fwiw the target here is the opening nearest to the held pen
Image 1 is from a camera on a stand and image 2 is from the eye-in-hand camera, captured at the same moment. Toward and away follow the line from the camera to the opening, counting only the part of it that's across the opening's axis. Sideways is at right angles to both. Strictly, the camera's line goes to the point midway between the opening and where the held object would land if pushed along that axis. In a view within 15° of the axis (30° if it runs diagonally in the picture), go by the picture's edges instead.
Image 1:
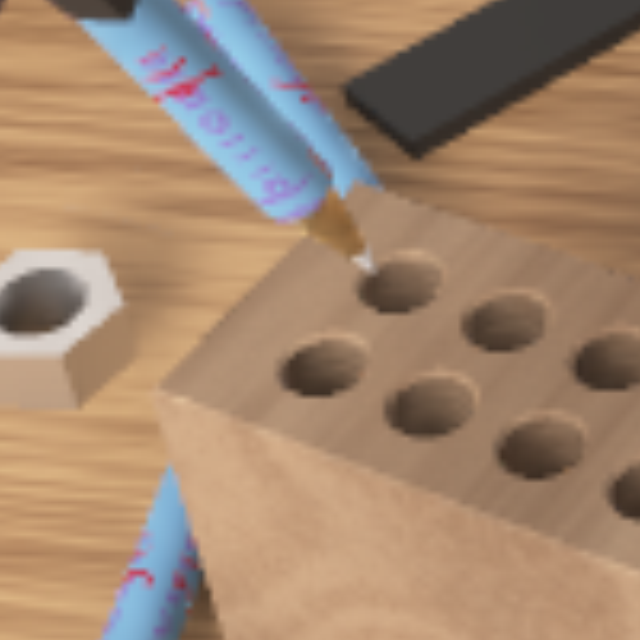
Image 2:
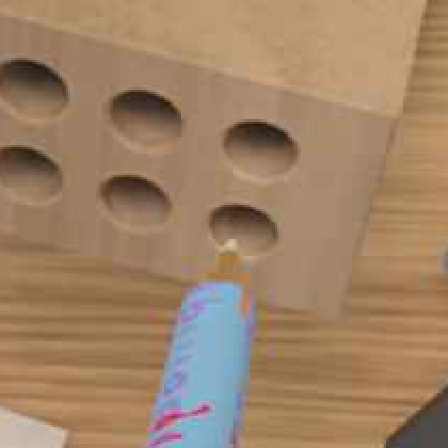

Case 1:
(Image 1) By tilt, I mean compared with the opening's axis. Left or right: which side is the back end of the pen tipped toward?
Left
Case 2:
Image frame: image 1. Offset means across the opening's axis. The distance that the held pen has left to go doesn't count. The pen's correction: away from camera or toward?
Away from the camera.
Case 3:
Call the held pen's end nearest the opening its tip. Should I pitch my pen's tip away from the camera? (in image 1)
No.
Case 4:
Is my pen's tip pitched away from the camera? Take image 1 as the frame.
Yes.
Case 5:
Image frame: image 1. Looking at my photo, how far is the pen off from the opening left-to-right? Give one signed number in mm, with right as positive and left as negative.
-3 mm
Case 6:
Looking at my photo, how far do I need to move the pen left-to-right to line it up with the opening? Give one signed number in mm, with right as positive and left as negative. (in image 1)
+3 mm
